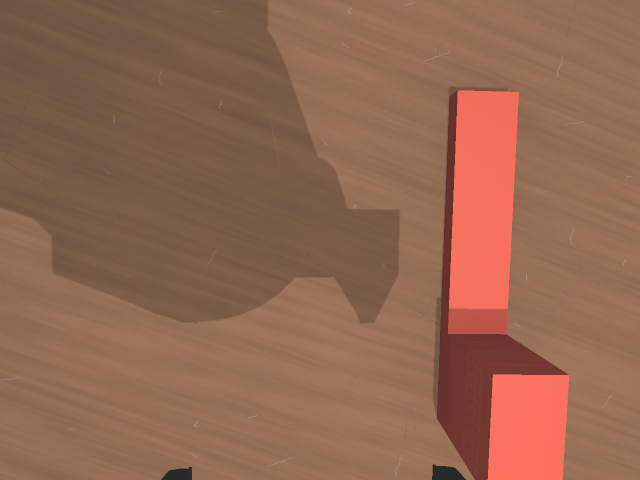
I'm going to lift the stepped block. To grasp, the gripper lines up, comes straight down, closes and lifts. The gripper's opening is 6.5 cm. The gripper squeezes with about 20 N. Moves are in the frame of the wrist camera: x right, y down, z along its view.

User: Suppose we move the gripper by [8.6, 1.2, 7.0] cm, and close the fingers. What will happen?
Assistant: It's held firmly, and lifts cleanly.

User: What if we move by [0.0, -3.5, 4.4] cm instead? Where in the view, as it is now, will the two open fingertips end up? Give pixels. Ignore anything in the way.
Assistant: [225, 317] and [403, 318]

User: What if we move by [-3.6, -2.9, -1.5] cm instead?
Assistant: [21, 385] and [298, 384]

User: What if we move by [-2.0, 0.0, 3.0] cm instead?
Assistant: [157, 429] and [351, 428]
